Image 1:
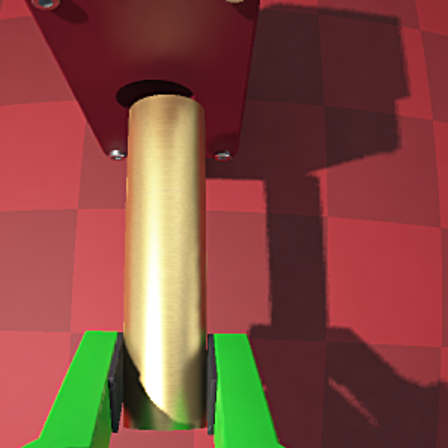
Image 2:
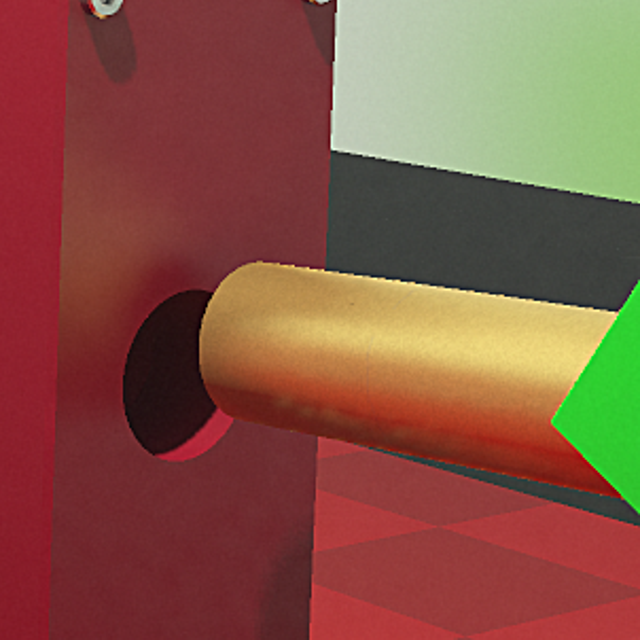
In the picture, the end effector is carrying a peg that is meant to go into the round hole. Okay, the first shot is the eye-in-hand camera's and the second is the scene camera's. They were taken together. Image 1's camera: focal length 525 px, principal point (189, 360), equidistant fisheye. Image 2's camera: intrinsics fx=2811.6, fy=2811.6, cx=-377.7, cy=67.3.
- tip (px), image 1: (166, 113)
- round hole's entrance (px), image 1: (155, 98)
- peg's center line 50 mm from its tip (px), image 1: (165, 297)
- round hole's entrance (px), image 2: (186, 375)
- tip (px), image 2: (254, 341)
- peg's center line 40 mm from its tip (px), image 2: (522, 388)
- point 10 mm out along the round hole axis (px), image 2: (244, 391)
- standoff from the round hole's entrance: 0.008 m
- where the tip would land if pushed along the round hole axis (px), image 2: (210, 330)
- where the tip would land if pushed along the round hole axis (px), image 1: (167, 89)

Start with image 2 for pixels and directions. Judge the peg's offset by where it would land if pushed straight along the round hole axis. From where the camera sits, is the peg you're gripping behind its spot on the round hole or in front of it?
Behind

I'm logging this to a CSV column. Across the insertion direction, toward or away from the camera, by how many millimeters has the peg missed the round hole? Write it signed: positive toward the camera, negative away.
-2

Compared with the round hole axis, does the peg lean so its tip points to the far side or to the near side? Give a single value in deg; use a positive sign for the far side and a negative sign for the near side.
-1

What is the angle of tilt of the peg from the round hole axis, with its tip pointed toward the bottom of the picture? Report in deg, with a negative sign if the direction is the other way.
+3
